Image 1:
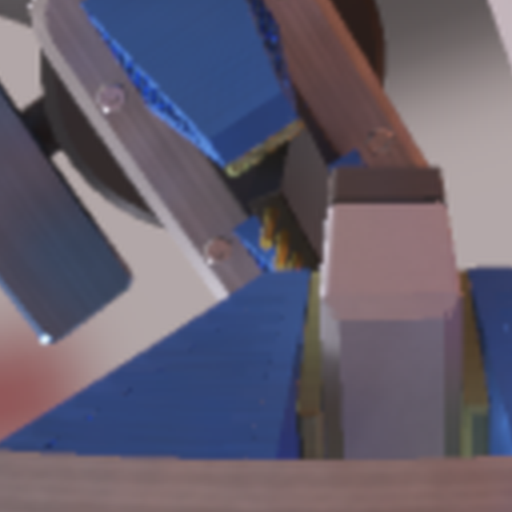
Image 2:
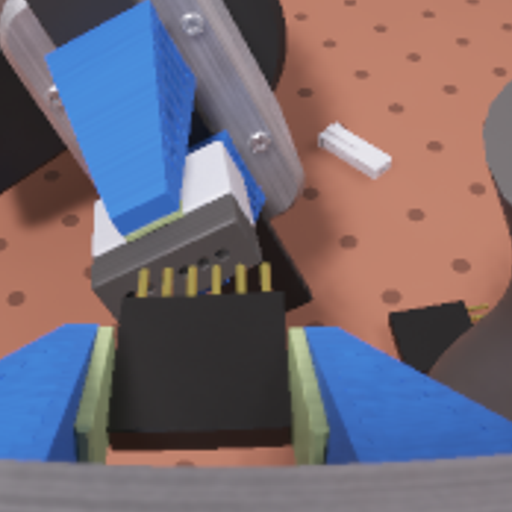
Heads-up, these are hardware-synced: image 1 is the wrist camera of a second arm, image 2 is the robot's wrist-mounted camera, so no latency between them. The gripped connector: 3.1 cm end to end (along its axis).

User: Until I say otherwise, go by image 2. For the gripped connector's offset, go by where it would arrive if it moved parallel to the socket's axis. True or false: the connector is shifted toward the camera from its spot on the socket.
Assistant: True
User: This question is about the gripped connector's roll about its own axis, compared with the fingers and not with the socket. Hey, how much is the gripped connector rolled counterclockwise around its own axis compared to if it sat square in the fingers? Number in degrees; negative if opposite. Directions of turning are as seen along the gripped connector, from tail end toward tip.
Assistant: 5.4
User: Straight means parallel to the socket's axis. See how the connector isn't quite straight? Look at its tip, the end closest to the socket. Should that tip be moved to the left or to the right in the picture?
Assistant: Left
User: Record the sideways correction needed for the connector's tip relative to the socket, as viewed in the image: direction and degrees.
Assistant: Left, 6.3°
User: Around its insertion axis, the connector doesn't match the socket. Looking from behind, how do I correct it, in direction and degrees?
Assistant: Counter-clockwise by 22.8°
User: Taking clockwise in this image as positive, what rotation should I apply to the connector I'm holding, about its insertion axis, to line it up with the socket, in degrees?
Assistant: -22.8°
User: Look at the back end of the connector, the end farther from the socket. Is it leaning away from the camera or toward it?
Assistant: Away
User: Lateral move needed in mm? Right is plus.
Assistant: -4 mm
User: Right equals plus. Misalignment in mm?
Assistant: 4 mm
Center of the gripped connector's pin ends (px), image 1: (299, 301)
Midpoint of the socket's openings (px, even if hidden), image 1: (388, 293)
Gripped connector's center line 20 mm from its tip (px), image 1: (310, 215)
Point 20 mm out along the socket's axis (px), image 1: (386, 215)
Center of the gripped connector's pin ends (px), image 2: (204, 269)
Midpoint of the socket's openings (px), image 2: (176, 276)
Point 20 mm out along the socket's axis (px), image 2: (184, 357)
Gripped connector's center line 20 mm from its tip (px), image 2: (201, 374)
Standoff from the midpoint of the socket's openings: 16 mm
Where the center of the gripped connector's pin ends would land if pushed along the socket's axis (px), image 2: (196, 208)
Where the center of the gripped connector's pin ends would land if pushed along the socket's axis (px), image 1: (290, 372)
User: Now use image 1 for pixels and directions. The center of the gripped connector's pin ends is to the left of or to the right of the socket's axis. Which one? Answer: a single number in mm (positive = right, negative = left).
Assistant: -10
